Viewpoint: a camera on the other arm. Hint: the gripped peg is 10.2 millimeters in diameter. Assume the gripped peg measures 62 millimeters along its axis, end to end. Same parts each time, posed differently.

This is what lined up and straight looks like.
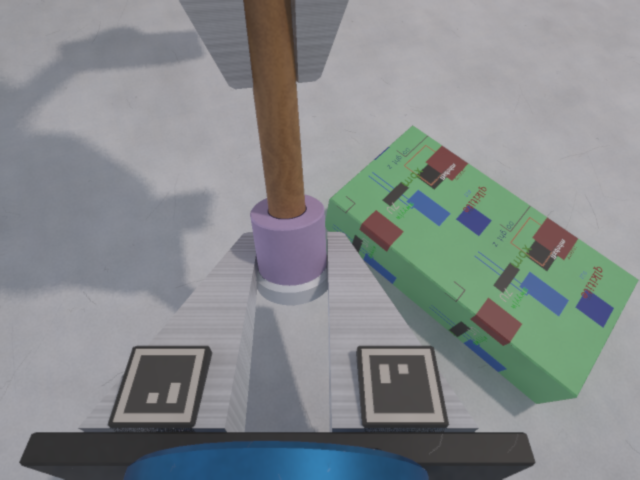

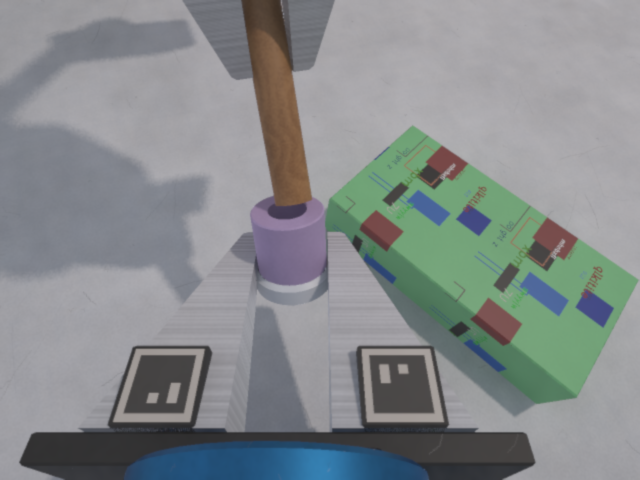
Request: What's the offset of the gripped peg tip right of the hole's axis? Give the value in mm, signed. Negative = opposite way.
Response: 2.0

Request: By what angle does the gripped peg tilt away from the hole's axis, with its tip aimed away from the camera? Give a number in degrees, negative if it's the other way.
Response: -20
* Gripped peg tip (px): (293, 202)
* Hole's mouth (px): (287, 209)

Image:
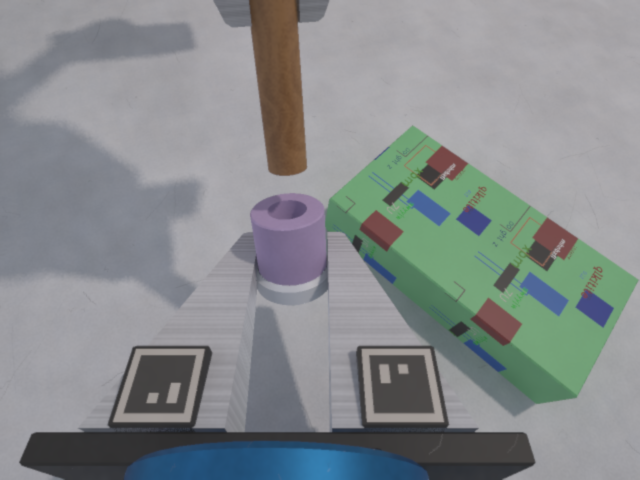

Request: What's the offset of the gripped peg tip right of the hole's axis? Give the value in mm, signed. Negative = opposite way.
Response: 1.2

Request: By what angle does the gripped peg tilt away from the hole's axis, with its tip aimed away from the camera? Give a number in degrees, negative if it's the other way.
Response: 0

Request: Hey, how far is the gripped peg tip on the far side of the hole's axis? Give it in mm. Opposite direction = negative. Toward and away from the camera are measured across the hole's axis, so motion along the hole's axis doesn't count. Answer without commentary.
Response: 0.6
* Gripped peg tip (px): (287, 167)
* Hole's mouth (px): (287, 209)

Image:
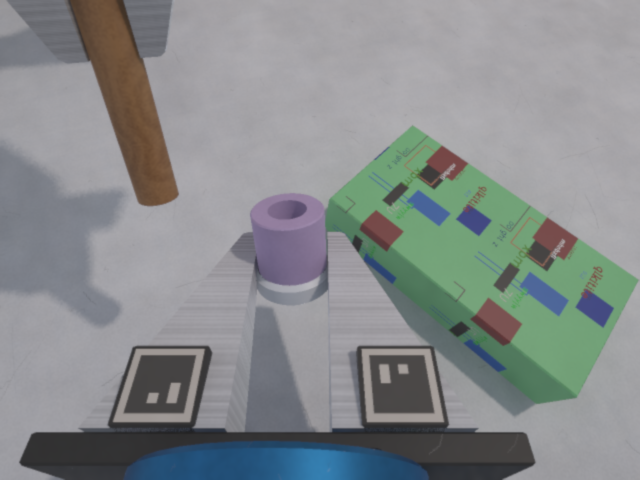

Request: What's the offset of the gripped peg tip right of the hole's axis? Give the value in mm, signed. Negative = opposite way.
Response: -32.1

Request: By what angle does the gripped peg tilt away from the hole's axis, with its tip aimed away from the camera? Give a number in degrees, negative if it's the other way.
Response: 0
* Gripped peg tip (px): (158, 196)
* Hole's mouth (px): (287, 209)

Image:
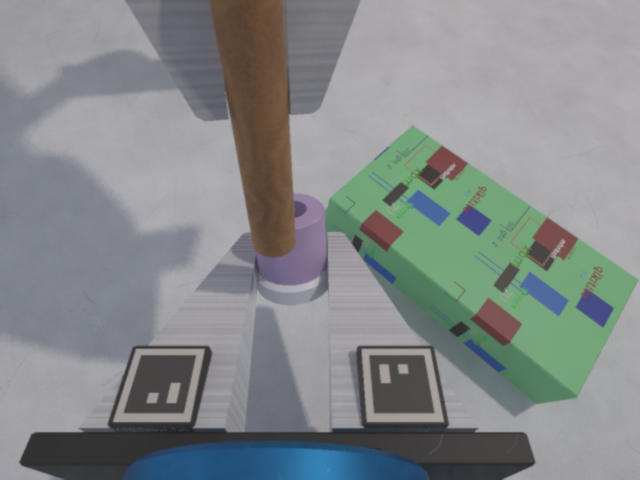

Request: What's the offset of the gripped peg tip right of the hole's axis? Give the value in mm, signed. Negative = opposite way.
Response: -4.1

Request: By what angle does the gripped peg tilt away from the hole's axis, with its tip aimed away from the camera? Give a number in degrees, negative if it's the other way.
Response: 14

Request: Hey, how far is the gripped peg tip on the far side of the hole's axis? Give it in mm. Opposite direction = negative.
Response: -17.1
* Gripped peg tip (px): (274, 241)
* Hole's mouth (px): (287, 209)

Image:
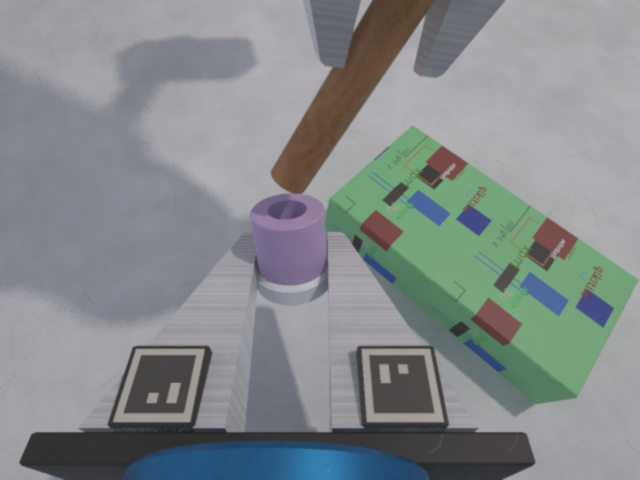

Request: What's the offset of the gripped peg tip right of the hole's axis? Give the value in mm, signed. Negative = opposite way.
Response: 1.1

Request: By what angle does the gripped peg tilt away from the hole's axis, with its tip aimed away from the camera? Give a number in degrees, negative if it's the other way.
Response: 11

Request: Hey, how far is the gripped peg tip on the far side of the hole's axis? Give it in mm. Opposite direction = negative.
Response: -1.3
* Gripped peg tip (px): (288, 180)
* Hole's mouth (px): (287, 209)
